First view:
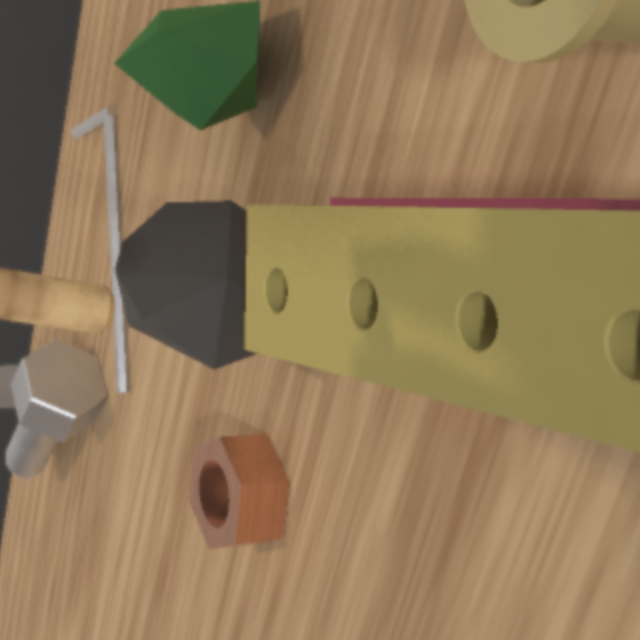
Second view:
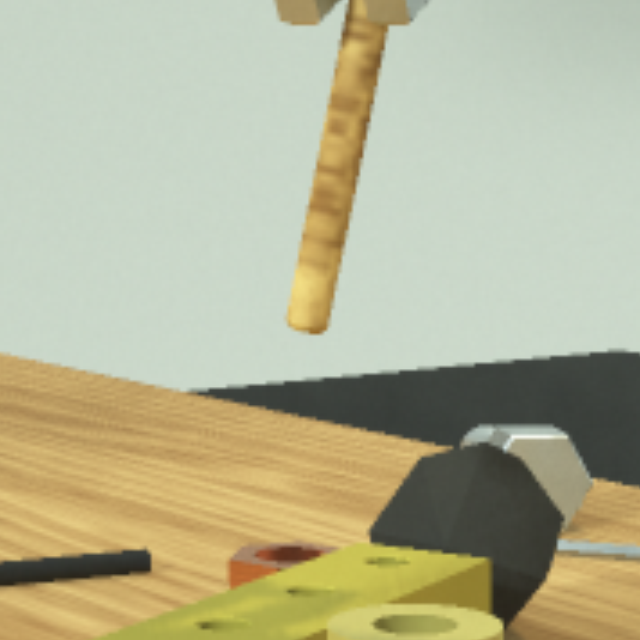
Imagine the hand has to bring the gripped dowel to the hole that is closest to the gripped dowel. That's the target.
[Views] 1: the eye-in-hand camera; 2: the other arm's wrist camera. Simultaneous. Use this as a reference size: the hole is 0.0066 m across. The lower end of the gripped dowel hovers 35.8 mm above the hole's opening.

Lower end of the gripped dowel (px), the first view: [109, 311]
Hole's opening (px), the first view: [361, 303]
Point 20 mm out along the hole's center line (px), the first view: [224, 307]
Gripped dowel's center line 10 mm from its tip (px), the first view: [27, 297]
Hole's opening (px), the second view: [310, 590]
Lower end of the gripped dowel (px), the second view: [305, 331]
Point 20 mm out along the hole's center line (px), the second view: [310, 447]
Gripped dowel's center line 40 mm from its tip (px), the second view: [366, 26]
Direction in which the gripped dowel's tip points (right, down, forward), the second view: [-0.21, 0.95, 0.24]
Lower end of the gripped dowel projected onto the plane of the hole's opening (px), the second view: [306, 592]
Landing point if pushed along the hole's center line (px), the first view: [367, 304]

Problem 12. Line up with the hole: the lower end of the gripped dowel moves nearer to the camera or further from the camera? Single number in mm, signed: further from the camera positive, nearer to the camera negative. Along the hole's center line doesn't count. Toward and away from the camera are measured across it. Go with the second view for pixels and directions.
1.2

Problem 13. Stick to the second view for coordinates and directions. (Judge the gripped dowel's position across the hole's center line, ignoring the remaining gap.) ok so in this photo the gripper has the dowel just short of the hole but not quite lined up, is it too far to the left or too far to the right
too far to the left

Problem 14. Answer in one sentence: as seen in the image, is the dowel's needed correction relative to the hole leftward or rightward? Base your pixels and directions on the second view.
Its needed correction is rightward.

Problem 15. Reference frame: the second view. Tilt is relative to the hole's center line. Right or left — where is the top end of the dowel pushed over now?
It is pushed over to the right.

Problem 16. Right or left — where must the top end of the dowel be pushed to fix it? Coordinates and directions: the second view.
It must be pushed to the left.
